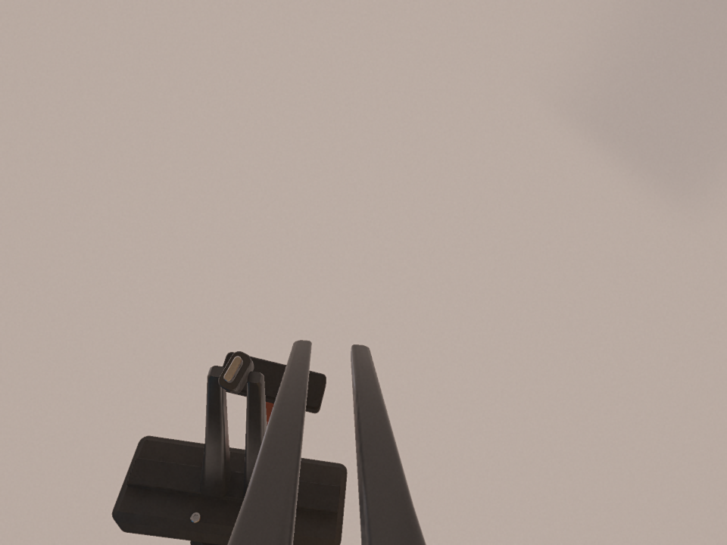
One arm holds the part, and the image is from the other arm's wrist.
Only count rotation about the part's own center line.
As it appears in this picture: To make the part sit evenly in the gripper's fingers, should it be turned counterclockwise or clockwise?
counterclockwise

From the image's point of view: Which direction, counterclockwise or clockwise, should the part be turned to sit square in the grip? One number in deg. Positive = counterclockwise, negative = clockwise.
18

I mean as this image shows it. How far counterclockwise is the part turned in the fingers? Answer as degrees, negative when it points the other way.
-18
